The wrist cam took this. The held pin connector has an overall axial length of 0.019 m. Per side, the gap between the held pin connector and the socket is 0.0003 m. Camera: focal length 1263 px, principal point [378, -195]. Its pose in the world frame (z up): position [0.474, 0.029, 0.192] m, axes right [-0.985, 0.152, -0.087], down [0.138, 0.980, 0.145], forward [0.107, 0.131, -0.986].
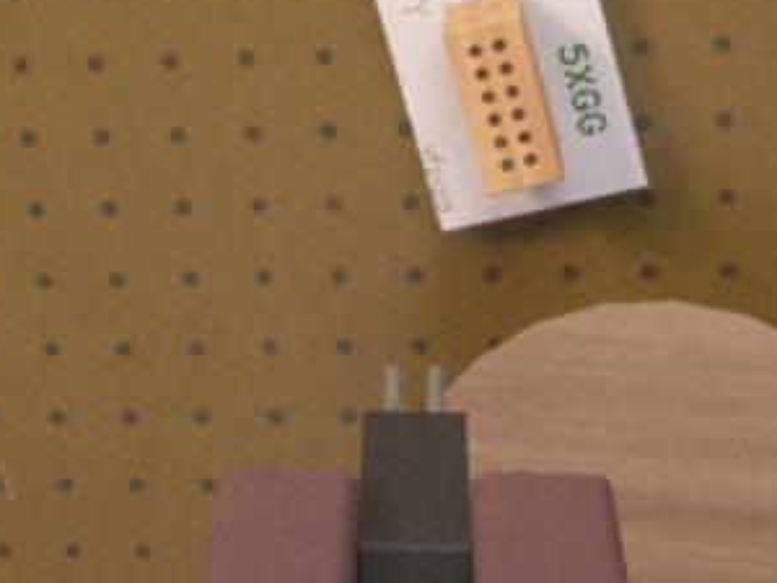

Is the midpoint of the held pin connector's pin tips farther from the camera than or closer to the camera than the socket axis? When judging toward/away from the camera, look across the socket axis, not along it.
farther

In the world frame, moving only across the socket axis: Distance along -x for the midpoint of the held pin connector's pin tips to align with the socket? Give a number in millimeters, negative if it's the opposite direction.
8.6

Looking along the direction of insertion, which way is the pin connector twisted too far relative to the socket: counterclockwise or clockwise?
clockwise

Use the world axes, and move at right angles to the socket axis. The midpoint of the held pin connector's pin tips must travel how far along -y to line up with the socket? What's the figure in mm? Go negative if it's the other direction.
0.9

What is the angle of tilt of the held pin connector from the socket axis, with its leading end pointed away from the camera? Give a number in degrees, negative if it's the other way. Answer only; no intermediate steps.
-10

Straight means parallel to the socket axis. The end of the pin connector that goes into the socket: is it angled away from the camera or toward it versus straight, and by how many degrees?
Toward the camera, 10°

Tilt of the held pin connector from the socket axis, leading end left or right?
left

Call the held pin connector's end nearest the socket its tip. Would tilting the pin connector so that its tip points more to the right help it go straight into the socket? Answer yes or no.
yes

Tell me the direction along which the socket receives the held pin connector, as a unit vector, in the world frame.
[0.00, 0.00, -1.00]

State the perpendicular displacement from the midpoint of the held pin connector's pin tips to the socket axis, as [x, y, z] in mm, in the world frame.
[-8.6, -0.9, 0.0]

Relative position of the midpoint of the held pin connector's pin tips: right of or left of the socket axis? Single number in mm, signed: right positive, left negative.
-8.4

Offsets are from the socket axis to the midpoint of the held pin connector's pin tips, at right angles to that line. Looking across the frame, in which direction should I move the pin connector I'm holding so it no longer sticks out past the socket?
To the right.

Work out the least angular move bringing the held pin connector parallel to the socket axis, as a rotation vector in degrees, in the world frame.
[11, 2, 0]

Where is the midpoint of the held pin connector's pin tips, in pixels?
[414, 454]

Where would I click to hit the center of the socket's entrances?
[503, 107]

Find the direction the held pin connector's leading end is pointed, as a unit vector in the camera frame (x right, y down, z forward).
[0.03, -0.32, 0.95]

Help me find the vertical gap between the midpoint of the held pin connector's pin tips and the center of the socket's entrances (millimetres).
73.6

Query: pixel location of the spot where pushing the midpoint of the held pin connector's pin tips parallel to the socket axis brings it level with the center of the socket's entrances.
[444, 119]
